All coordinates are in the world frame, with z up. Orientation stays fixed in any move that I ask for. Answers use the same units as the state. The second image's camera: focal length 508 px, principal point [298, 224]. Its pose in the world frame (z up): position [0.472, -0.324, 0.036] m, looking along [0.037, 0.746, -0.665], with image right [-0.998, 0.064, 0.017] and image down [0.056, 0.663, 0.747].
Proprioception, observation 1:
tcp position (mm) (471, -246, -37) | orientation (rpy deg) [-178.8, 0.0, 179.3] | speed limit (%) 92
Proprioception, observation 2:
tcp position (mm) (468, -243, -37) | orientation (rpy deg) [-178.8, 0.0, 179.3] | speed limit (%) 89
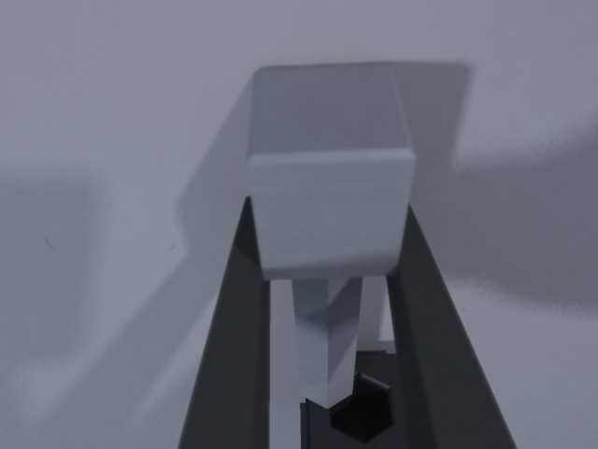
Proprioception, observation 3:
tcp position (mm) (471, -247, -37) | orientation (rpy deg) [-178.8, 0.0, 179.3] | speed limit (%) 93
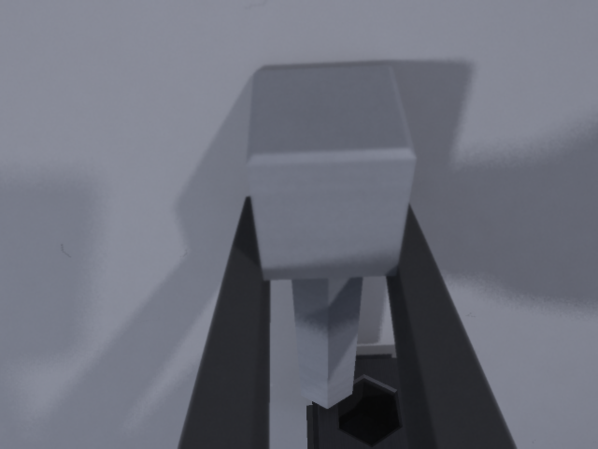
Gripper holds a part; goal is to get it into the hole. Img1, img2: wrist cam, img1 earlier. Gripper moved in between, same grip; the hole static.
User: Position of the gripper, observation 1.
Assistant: (471, -246, -37)
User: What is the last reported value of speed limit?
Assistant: 93%
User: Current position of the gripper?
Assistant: (471, -247, -37)
